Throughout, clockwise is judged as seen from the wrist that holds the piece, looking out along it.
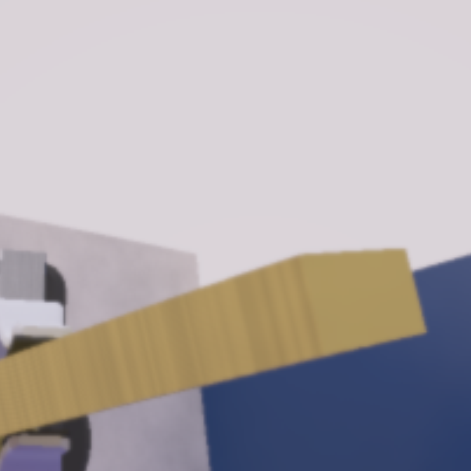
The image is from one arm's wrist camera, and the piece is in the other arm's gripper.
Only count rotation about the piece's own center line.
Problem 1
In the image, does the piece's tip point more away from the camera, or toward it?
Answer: Toward

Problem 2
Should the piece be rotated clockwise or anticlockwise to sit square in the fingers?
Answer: Anticlockwise
